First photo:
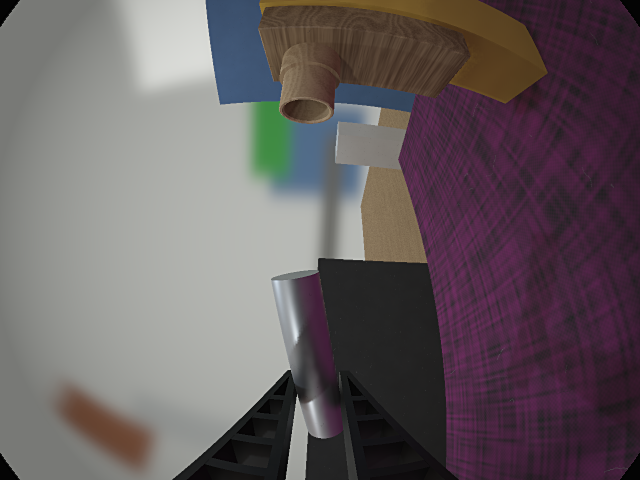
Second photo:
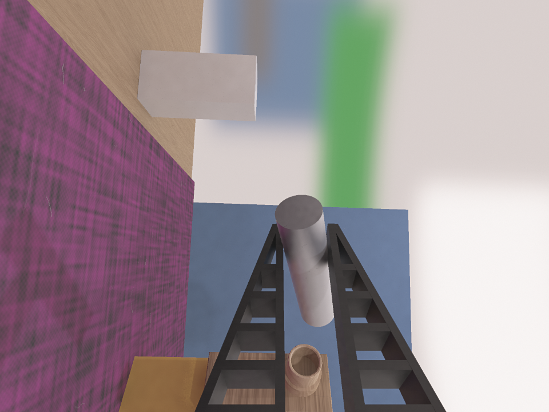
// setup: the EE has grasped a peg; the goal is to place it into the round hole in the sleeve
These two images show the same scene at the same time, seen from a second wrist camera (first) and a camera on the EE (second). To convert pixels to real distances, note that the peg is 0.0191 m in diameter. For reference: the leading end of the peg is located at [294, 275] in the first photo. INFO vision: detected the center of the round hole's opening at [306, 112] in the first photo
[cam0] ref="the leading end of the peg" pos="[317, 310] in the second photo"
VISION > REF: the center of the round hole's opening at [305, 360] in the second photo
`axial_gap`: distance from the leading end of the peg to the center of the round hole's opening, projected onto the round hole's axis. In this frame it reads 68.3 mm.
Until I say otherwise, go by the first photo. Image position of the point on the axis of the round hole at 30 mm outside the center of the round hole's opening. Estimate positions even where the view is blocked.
[300, 177]

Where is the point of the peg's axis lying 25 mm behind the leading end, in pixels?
[305, 333]

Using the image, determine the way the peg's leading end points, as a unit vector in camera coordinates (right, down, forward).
[-0.16, -0.99, -0.01]

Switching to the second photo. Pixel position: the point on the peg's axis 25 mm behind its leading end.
[312, 285]

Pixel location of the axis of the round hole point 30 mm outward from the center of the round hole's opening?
[309, 341]

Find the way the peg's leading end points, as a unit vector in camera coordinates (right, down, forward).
[0.17, 0.70, 0.69]

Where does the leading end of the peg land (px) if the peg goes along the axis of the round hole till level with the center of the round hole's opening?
[305, 360]

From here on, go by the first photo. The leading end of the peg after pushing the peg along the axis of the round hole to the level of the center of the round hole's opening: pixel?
[306, 112]

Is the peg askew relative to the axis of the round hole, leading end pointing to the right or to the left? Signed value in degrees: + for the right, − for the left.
-12.8

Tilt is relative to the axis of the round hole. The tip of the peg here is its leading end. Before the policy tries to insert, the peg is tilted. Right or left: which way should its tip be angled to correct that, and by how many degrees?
Right, 12.8 degrees

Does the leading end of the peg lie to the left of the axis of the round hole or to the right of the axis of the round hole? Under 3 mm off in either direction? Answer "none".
none

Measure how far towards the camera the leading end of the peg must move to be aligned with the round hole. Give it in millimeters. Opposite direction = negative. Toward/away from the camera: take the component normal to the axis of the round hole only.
0.0
